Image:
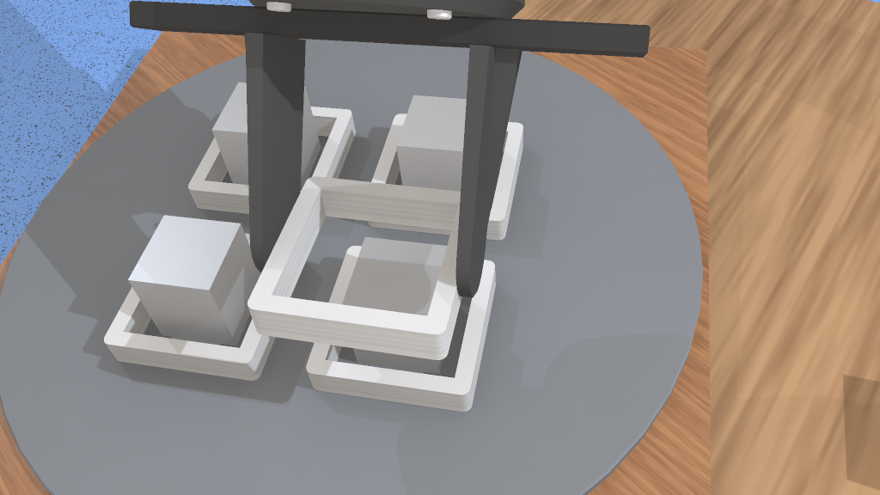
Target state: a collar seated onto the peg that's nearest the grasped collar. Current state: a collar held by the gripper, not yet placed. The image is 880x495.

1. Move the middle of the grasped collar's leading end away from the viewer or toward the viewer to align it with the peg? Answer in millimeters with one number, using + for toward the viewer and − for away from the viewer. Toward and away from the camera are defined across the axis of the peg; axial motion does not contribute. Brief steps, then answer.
Leading end at (373, 274), peg at (396, 275)
Gap along the axis ≈ 13.6 mm
Pushed straight on, it lands at (381, 306)
Its miss has a component of 27.1 px toward the viewer
Scale that way ≈ 3.04 px/mm
Offset = 27.1 / 3.04 = 8.9 mm
Answer: -8.9
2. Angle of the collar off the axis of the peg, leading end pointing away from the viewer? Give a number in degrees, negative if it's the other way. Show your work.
If it were straight, the collar would be seen about 39° from end-on
It's seen about 43° from end-on
Its tail end leans 43 - 39 = 4° away from the viewer, so its leading end points toward the viewer
Answer: -4
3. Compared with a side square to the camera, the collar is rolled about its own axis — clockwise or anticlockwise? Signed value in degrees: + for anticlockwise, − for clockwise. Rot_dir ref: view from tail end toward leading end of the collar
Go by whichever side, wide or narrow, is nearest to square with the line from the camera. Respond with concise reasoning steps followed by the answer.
Across its leading end, its midline runs from (286, 263) to (464, 285)
Square to the camera, that would run from (280, 289) to (464, 259)
So it's rolled about 22° clockwise
Answer: -22
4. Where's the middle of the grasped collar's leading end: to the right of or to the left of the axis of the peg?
Left
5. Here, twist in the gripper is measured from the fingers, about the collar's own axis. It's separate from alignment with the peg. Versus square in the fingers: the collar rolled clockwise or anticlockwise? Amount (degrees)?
0°
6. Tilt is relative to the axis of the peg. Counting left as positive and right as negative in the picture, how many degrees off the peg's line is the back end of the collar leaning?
-2°
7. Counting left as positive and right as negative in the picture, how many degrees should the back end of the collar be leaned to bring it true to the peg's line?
2°
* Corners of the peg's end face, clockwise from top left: (365, 236), (449, 246), (431, 318), (341, 306)
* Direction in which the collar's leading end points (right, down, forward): [0.05, 0.69, 0.72]
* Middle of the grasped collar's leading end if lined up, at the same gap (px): (390, 242)
